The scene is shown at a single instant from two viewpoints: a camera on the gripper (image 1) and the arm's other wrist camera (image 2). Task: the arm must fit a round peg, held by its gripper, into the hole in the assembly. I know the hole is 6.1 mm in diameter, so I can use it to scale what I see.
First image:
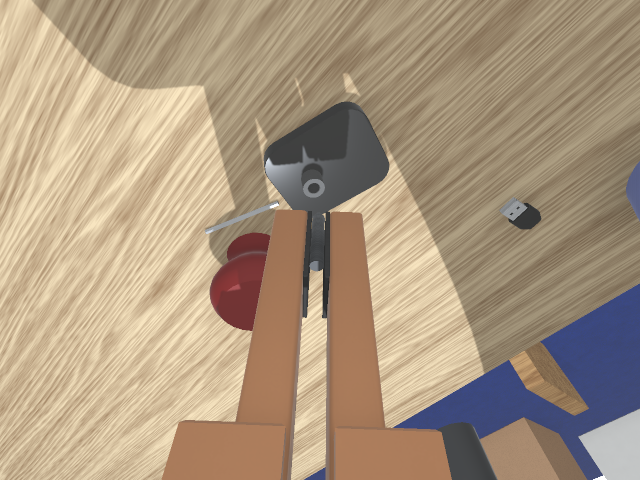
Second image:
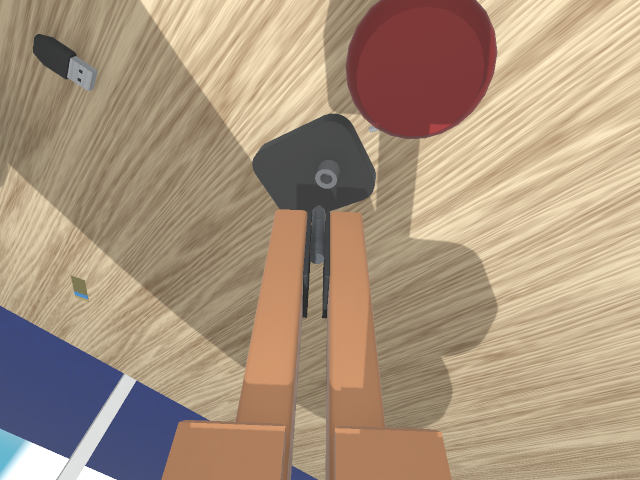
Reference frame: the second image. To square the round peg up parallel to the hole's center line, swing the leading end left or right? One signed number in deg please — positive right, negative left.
9
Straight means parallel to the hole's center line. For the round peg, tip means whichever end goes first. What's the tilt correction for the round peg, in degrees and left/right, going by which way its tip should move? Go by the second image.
9° right
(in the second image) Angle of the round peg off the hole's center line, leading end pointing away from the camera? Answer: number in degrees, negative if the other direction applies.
3
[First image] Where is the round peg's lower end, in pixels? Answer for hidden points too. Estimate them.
[318, 214]
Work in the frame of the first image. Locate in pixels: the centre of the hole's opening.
[314, 188]
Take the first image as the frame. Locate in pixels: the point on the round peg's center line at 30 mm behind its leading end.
[317, 257]
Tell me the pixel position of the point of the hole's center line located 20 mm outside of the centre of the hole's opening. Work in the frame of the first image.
[319, 210]
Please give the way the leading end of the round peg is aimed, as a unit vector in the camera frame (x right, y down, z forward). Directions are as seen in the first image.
[0.02, -0.65, 0.76]
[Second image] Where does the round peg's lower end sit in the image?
[319, 207]
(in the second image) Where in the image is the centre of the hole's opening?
[326, 179]
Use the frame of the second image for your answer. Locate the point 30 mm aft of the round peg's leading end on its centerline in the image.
[317, 250]
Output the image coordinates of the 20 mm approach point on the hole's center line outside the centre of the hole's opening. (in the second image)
[318, 201]
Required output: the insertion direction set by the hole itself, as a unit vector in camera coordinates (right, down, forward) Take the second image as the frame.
[0.19, -0.64, 0.74]
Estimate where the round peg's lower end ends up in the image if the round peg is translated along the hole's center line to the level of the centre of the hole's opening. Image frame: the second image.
[328, 180]
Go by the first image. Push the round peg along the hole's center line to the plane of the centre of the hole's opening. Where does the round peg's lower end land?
[311, 187]
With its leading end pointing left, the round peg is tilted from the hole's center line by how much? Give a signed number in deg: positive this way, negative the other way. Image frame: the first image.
-10
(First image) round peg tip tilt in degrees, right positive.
10
